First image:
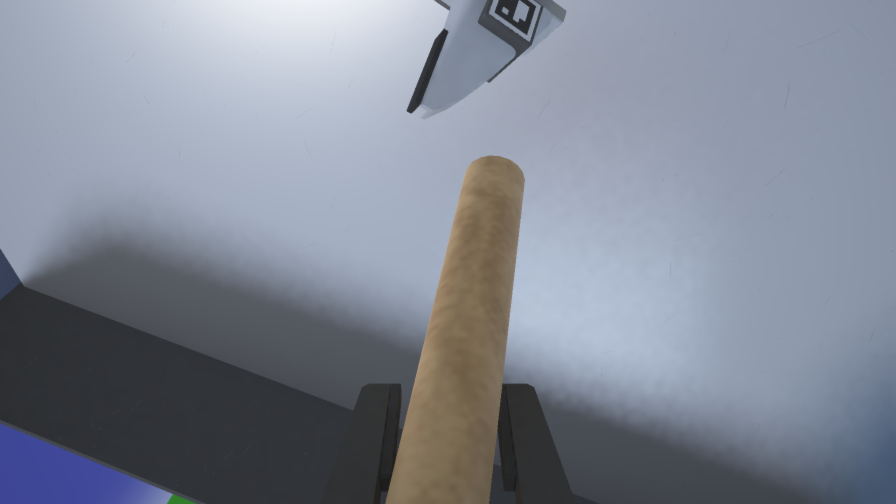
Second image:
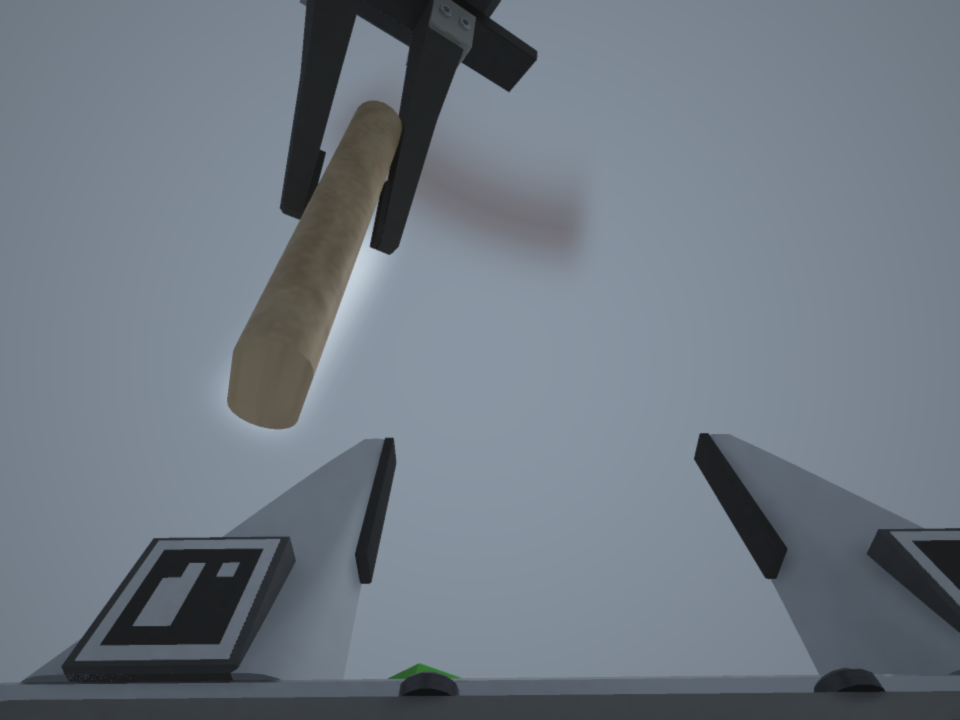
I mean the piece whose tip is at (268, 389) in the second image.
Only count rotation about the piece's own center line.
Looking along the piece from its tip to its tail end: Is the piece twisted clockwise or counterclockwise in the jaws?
Counterclockwise

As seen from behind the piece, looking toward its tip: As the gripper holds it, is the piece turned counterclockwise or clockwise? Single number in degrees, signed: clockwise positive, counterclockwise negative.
7.8
